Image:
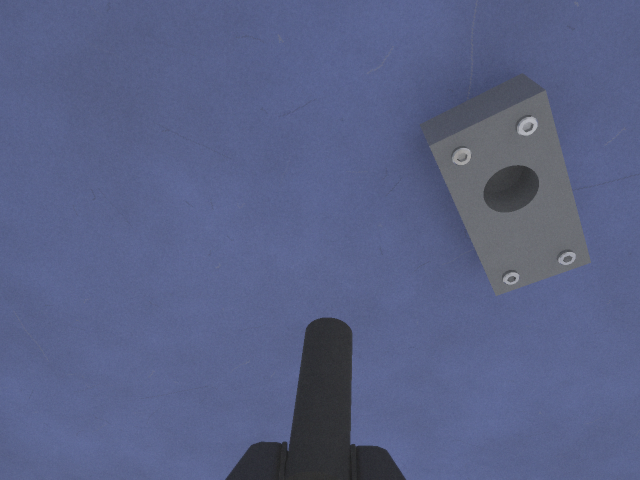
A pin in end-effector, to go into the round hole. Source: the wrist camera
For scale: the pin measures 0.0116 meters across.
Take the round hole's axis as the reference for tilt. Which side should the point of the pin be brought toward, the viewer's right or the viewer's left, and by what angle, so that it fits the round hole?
The viewer's left, 2°
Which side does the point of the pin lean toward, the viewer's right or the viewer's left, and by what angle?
The viewer's right, 2°
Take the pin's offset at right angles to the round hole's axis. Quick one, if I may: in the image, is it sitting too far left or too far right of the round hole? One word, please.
left
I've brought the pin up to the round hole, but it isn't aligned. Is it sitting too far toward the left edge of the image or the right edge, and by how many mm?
The left edge, 50 mm
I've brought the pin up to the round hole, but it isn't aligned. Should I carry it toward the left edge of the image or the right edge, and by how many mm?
The right edge, 50 mm
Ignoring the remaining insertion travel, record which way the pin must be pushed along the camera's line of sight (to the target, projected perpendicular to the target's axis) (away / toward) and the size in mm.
Toward, 14 mm
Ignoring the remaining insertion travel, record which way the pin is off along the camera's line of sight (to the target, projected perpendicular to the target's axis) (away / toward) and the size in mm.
Away, 14 mm
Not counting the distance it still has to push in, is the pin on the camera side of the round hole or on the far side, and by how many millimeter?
On the far side, 14 mm.
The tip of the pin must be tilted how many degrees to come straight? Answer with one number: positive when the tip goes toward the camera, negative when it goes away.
+2°
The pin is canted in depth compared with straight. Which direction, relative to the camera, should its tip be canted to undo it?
Toward the camera
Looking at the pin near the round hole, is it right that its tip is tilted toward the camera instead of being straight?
No
